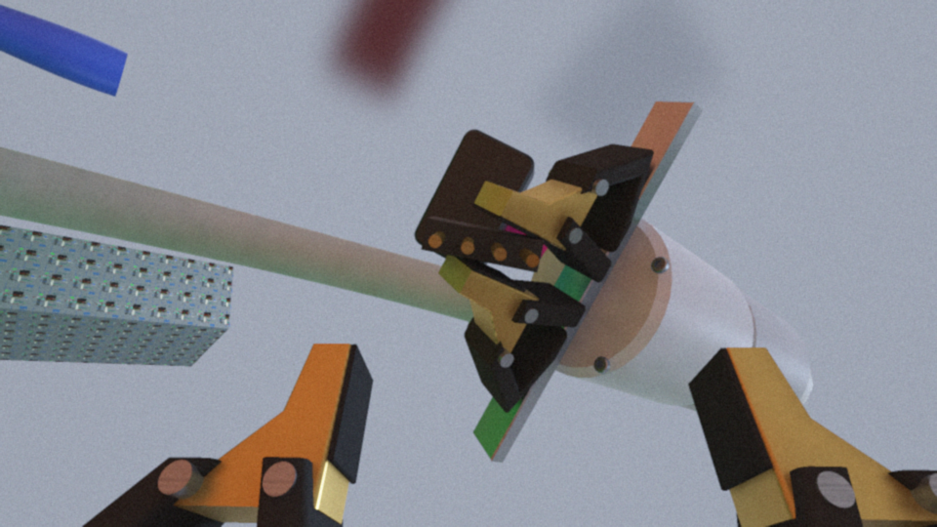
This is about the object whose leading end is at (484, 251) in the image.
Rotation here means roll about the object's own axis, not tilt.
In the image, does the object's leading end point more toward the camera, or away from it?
toward

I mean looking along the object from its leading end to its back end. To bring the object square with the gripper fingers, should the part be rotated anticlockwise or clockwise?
clockwise
